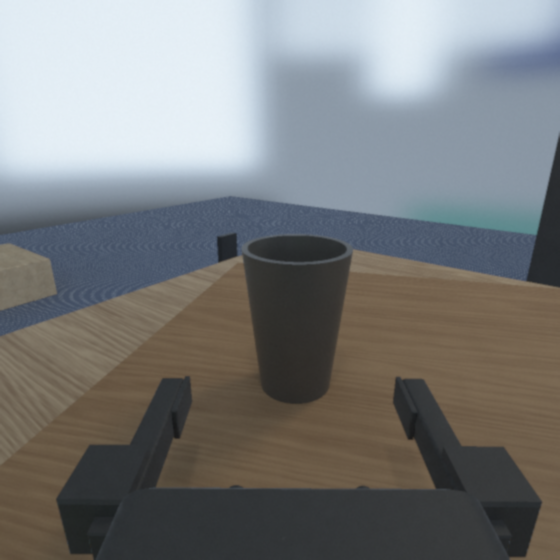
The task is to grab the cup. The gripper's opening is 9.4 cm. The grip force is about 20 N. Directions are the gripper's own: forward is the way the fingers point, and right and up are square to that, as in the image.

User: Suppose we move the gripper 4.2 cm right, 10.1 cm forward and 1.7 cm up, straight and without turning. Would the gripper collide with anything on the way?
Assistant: Yes
